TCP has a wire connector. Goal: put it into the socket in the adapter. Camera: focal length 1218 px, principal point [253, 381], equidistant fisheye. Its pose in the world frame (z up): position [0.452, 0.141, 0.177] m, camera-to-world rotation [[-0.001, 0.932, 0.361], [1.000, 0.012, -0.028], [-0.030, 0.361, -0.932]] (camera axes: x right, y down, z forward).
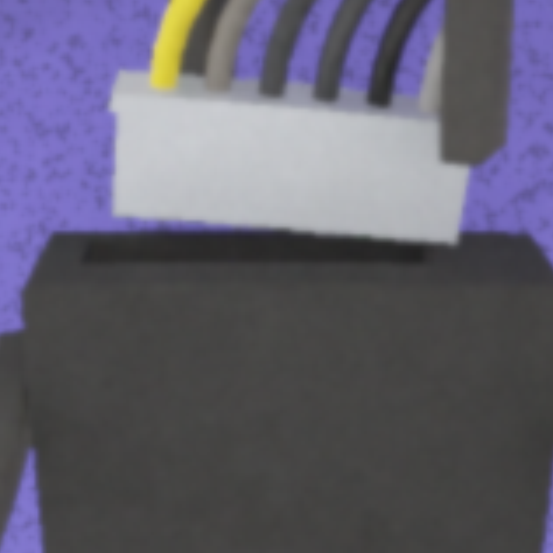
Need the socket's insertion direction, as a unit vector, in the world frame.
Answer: [1.00, 0.00, -0.05]
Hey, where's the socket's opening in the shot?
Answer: [257, 250]
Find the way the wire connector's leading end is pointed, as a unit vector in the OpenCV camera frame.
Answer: [-0.09, 0.86, 0.51]
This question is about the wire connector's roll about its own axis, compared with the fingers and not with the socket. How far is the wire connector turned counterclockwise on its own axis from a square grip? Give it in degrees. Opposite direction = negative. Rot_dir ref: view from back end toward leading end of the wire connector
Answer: 29
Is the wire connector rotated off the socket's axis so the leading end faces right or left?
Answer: left
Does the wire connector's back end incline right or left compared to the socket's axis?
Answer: right
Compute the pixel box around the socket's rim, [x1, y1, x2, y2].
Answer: [79, 239, 434, 263]
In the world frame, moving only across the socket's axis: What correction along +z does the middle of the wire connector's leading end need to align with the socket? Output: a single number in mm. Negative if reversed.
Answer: 2.2
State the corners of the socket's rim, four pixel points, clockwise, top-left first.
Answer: [90, 239], [424, 239], [434, 263], [79, 263]
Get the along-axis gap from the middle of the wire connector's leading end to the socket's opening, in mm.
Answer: 3.5 mm
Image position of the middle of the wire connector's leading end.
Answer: [284, 215]
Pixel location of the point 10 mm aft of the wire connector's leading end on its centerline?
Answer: [293, 134]
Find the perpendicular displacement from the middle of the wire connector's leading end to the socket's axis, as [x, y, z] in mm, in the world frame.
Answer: [0.1, -3.1, 2.2]
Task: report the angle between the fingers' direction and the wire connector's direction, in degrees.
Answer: 9°
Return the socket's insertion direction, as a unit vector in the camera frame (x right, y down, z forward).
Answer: [0.00, 0.91, 0.41]
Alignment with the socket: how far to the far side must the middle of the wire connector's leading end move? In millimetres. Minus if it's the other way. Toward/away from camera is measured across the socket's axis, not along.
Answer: -2.1
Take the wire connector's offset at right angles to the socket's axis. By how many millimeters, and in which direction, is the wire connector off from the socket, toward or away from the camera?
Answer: 2.1 mm away from the camera
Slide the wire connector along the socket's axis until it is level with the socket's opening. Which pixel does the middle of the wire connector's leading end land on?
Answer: [284, 244]
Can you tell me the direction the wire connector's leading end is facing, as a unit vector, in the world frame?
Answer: [0.98, -0.09, -0.16]
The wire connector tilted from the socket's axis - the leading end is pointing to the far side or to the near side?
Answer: far side
